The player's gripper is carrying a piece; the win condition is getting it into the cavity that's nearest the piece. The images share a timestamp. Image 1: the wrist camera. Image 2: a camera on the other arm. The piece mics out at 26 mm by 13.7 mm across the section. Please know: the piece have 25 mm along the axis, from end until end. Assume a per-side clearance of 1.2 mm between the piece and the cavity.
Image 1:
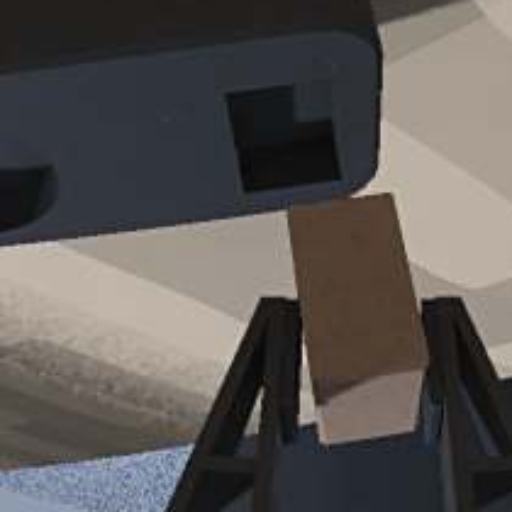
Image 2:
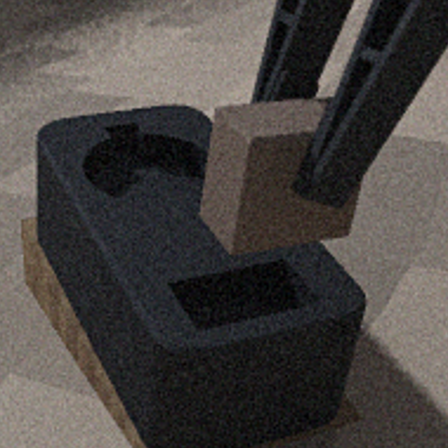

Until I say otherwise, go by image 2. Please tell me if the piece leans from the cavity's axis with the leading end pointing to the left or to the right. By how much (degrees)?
Left, 2 deg
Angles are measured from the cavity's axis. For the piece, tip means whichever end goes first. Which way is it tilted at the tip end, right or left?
left
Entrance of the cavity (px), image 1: [288, 140]
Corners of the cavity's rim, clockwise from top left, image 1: [224, 93], [339, 77], [342, 179], [244, 194]
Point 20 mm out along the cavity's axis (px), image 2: [256, 213]
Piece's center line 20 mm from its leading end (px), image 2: [291, 137]
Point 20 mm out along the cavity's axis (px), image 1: [308, 260]
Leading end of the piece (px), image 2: [274, 228]
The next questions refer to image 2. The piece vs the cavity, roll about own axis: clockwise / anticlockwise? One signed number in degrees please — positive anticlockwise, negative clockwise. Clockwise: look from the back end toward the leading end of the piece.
0
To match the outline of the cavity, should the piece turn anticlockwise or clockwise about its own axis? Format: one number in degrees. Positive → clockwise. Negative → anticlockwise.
0
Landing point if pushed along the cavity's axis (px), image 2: [261, 305]
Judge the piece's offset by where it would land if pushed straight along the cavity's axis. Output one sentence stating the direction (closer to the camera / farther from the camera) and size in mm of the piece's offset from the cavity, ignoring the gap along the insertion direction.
The piece is 3.1 mm closer to the camera.
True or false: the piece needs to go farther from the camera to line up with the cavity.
True
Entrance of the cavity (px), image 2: [244, 293]
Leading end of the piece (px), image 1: [340, 244]
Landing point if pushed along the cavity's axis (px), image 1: [318, 130]
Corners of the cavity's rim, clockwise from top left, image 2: [166, 283], [285, 258], [321, 302], [198, 331]
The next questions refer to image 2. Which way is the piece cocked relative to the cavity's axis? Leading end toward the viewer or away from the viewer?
Toward
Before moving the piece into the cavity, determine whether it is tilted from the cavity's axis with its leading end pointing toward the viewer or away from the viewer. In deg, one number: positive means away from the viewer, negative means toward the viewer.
-2
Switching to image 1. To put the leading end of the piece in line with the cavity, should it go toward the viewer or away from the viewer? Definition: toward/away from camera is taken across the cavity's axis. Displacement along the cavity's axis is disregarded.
Away
